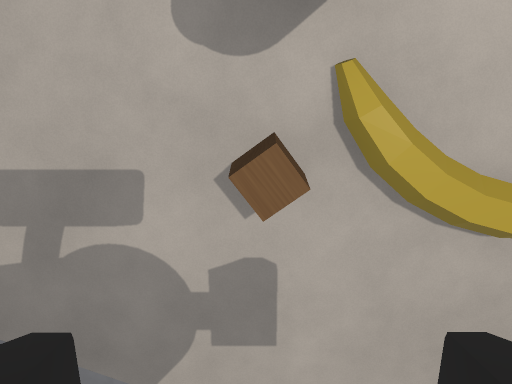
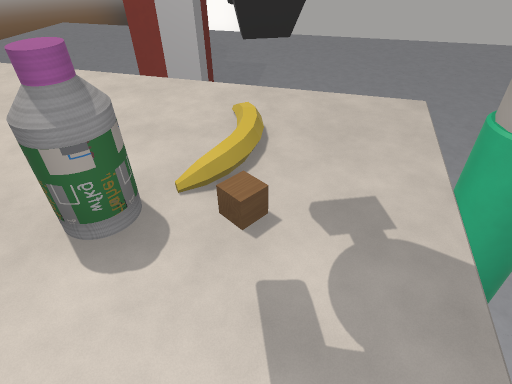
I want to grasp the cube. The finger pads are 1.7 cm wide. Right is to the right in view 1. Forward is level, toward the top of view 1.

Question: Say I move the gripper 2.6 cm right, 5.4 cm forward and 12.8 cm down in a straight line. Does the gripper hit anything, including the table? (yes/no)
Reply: yes
